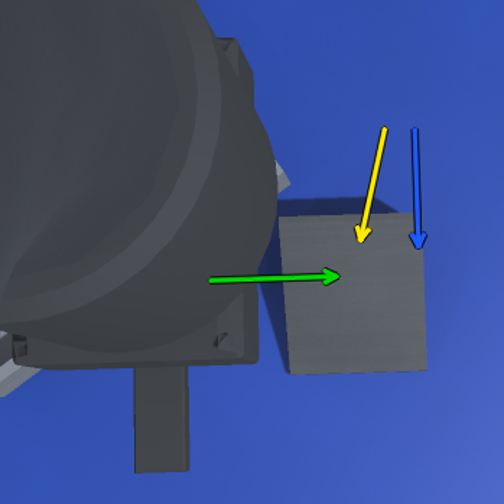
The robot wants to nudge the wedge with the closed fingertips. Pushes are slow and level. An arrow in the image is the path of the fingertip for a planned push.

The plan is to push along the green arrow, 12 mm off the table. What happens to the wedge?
It slides along with almost no turn.
